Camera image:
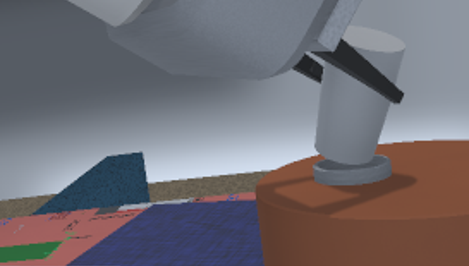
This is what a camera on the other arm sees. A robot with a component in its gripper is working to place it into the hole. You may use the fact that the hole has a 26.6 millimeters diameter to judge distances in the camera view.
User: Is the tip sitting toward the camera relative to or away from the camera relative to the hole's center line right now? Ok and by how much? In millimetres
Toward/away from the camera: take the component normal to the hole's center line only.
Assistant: Hard to tell from this view: somewhere between 5.0 mm toward and 9.0 mm away. A closer look or another angle would help.
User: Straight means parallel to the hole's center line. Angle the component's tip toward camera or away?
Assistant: toward
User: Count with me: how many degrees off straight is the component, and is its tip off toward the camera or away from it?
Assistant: 15.1 degrees, away from the camera.
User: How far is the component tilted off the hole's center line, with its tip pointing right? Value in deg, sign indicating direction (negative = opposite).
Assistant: -15.2
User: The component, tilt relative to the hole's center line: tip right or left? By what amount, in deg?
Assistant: 15.2° left
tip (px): (344, 150)
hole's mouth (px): (351, 161)
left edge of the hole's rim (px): (316, 165)
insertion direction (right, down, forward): [0.09, 0.95, 0.31]
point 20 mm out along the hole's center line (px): (347, 109)
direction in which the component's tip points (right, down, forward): [-0.17, 0.83, 0.54]
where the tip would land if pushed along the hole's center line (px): (345, 161)
